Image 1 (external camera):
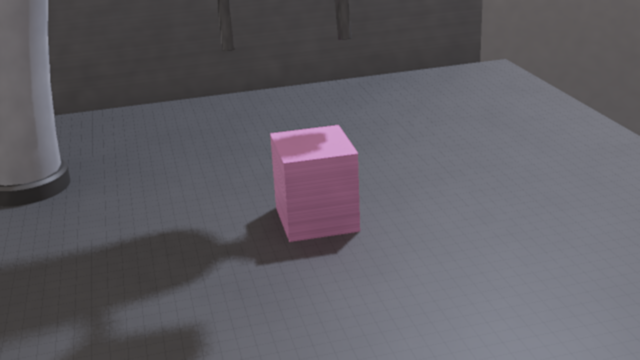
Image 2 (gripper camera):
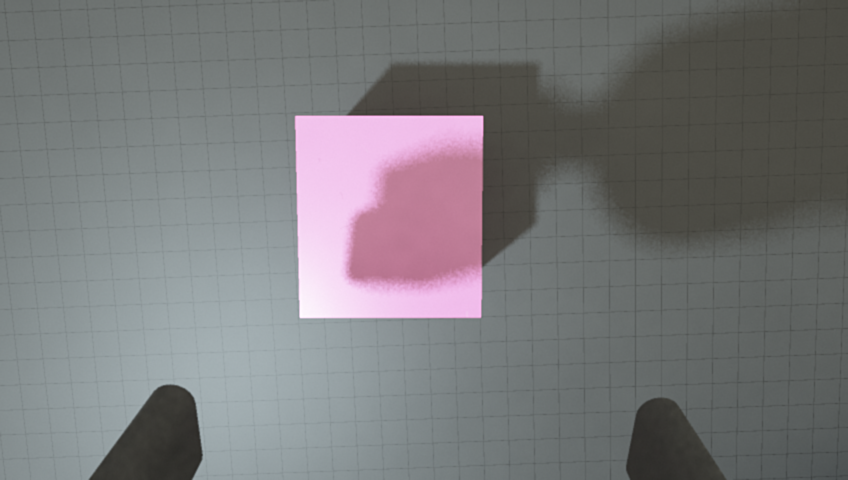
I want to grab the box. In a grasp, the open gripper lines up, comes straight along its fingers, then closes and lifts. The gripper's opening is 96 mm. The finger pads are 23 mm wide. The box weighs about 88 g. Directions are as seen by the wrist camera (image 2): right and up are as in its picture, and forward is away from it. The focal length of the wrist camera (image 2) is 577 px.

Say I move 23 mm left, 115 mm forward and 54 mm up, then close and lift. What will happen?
It's held firmly, and lifts cleanly.

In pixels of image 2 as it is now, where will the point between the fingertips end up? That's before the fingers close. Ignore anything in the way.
[365, 214]

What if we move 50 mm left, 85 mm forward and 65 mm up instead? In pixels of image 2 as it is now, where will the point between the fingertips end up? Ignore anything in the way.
[284, 182]

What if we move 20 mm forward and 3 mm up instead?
[416, 394]
